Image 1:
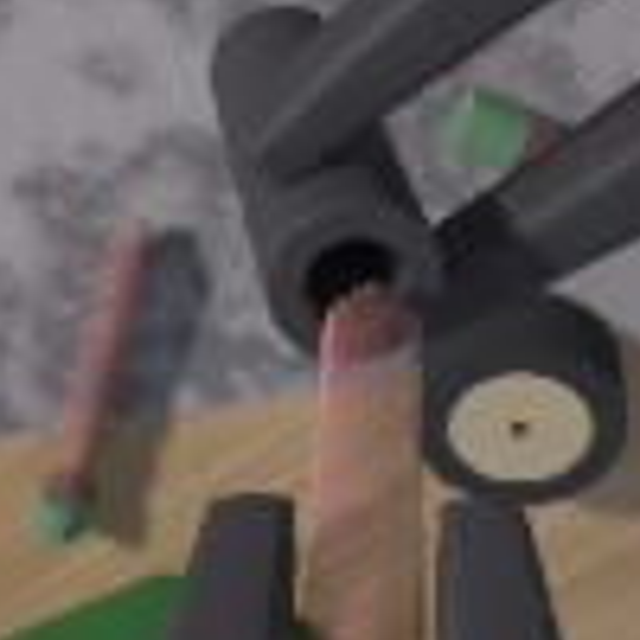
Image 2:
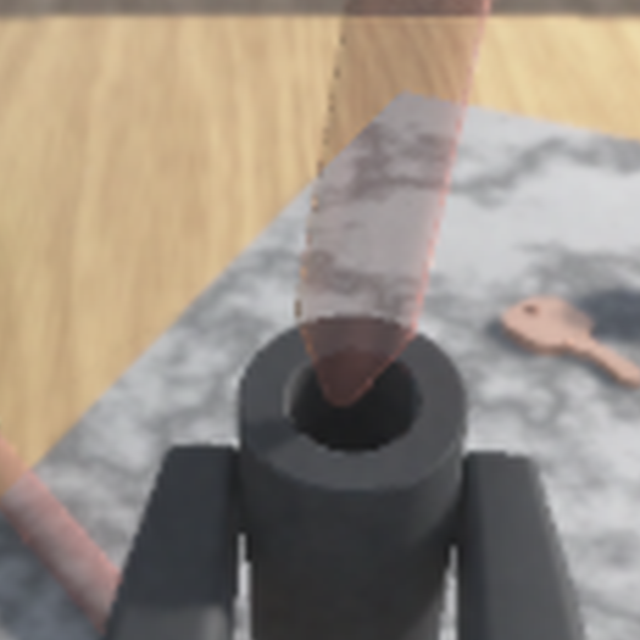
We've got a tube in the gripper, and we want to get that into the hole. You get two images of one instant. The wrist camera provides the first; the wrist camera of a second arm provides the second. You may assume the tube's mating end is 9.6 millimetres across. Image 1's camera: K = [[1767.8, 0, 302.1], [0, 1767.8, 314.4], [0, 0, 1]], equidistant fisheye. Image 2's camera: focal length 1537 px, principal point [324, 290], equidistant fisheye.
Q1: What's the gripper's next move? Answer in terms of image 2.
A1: Tilt the tube's rear end 7.4 degrees to the left and 8.0 degrees toward the viewer, pivoting on its tip. Shift the tube 1.1 mm to the right and 1.2 mm away from the viewer. Then slide it straight in.
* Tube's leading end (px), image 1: [373, 293]
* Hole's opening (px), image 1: [356, 285]
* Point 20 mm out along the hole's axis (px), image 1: [390, 384]
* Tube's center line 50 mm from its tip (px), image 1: [365, 581]
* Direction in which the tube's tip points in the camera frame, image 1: [0.05, -0.47, 0.88]
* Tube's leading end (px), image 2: [339, 396]
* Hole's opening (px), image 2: [352, 398]
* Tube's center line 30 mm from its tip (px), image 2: [401, 85]
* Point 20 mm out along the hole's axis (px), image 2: [357, 227]
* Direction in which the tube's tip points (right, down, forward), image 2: [-0.14, 0.77, 0.63]
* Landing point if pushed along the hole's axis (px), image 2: [339, 409]
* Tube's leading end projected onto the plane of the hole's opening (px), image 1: [370, 285]
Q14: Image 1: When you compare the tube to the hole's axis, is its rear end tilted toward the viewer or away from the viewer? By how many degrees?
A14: Toward, 4.5 degrees
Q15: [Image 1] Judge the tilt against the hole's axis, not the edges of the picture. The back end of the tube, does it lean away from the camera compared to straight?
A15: No
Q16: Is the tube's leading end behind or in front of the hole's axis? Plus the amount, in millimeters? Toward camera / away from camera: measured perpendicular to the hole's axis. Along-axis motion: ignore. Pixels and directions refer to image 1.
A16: Behind, 0.6 mm
